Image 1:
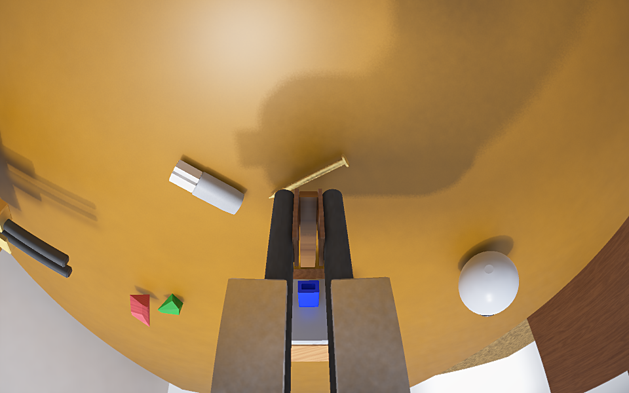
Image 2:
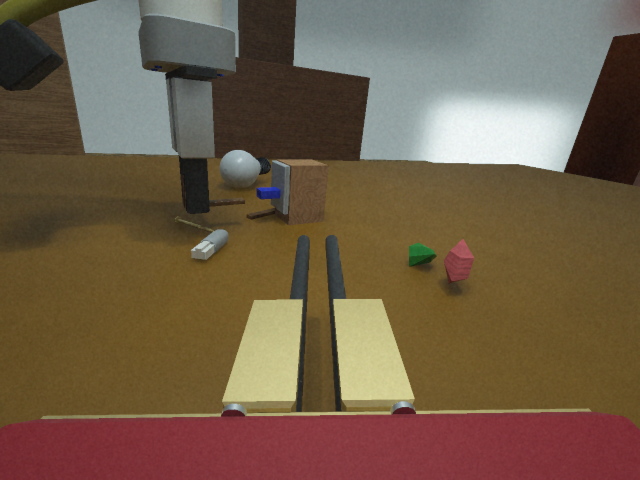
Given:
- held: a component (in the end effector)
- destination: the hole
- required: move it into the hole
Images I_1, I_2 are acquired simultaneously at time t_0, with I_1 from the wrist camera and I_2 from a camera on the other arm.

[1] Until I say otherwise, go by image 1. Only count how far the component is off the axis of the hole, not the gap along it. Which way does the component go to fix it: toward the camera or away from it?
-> Toward the camera, 6.4 mm.
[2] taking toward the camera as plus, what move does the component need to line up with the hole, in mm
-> +6.4 mm
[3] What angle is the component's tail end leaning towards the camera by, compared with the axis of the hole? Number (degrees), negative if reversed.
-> -1
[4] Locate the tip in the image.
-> [307, 264]
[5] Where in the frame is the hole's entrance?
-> [308, 286]
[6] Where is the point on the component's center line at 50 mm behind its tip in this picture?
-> [308, 201]
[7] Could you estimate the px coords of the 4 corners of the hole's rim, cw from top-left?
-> [301, 283], [315, 283], [315, 289], [301, 289]
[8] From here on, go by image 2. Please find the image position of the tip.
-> [243, 200]
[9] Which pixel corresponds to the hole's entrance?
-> [258, 193]
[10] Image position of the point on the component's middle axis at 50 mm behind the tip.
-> [190, 204]
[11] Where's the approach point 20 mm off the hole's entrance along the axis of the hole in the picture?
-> [239, 194]
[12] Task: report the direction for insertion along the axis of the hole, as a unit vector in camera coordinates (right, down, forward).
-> [0.86, -0.12, 0.50]
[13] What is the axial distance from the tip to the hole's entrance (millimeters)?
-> 15.7 mm
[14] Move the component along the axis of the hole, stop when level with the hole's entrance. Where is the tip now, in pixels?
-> [258, 199]
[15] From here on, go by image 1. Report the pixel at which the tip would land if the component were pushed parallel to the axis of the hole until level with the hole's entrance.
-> [308, 277]
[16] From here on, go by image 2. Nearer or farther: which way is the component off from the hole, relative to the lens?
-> Farther
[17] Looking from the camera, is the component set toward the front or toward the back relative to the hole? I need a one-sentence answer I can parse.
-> It is set toward the back.
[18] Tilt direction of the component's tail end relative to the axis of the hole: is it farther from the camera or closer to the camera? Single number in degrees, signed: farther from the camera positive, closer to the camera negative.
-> 1
